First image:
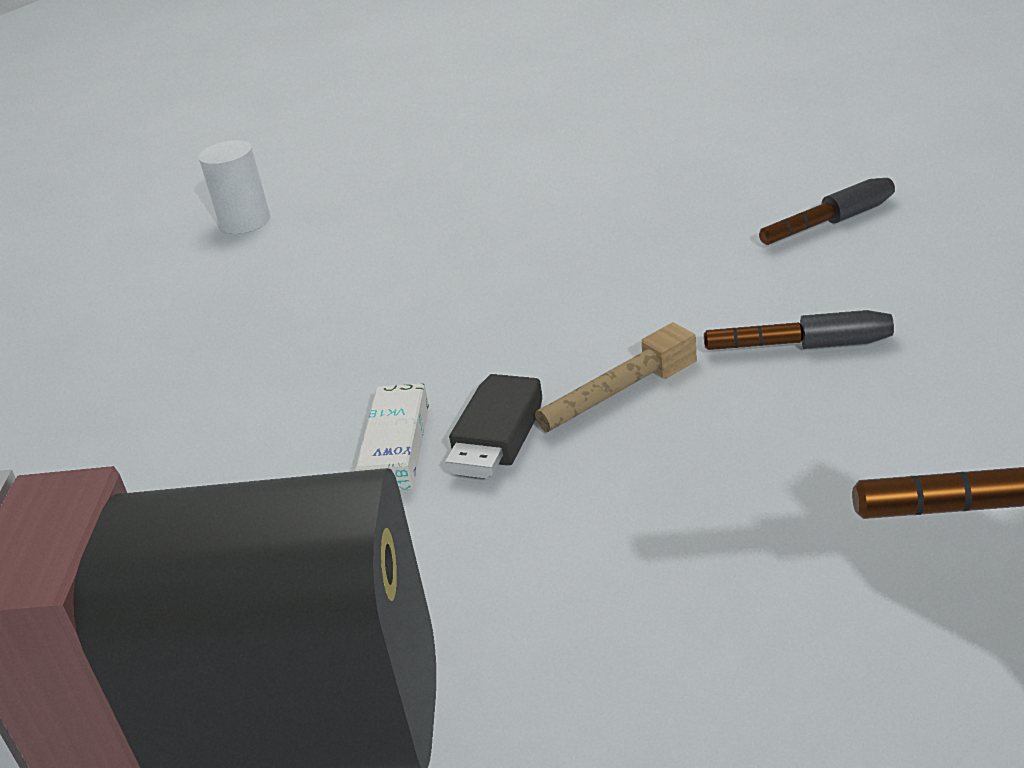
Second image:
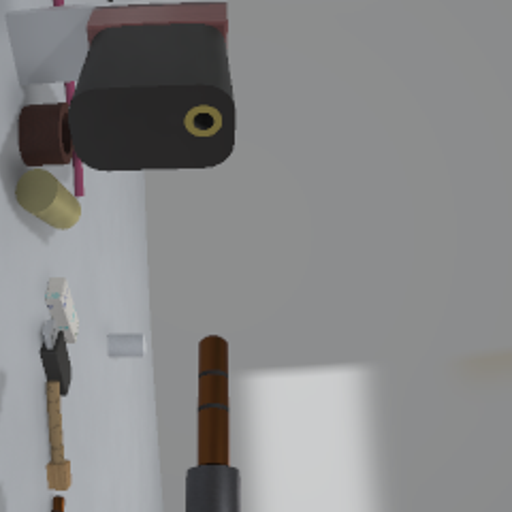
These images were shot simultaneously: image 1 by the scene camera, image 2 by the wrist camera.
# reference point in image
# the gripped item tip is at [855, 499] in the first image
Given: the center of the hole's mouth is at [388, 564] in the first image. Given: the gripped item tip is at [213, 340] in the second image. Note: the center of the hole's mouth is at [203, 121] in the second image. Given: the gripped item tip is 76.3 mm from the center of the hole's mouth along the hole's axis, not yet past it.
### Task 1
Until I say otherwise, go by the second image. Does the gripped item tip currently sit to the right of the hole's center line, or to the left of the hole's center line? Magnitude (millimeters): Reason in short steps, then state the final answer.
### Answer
Tip at [213, 340], hole at [203, 121]
Gap along the axis ≈ 76.3 mm
Pushed straight in, it lands at [203, 135]
Its miss has a component of 0.8 px to the left
Scale that way ≈ 3.14 px/mm
Offset = 0.8 / 3.14 = 0.3 mm
=> left, 0.3 mm
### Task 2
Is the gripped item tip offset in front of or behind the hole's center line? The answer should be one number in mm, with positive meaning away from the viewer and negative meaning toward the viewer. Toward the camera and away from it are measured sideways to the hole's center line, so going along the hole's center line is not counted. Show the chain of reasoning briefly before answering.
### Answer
The second image: tip at [213, 340], hole at [203, 121]
The first image: tip at [855, 499], hole at [388, 564]
Let g be the gap along the axis, d the offset away from the second image's camera, and s the offset to the right in the second image
s ≈ -0.3 mm
In the second image it looks 46.9 mm out along the axis: 0.56 g + 0.83 d = 46.9
In the first image it looks 75.6 mm out along the axis: 0.98 g + 0.14 d - 0.14 s = 75.6
Solving: g = 76.4 mm, d = 5.0 mm
=> 5.0
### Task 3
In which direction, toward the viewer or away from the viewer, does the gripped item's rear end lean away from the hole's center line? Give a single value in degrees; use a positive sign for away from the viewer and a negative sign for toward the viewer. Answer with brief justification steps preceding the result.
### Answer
Tip at [213, 340]
30 mm back along its center line: [213, 472]
If it were straight, that would be at [220, 470]
The difference has a component of 1.3 px away from the viewer
At about 1.55 px/mm, that's 1.3 / 1.55 = 0.8 mm
Its rear end leans asin(0.8 / 30) = 2° that way, so its tip points toward the viewer
=> 2
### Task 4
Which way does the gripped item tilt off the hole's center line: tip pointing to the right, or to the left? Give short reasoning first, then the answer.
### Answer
Tip at [213, 340]
30 mm back along its center line: [213, 472]
If it were straight, that would be at [220, 470]
The difference has a component of 6.8 px to the left
At about 5.26 px/mm, that's 6.8 / 5.26 = 1.3 mm
Its rear end leans asin(1.3 / 30) = 2° that way, so its tip points to the right
=> right
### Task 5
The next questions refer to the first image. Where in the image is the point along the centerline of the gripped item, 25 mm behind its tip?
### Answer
[1011, 487]
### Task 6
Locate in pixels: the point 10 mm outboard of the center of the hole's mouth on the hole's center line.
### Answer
[449, 559]
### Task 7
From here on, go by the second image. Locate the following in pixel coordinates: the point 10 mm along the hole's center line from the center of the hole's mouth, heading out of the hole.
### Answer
[204, 139]
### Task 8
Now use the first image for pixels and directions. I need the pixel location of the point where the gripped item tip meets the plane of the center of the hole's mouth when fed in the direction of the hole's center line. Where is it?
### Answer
[392, 541]
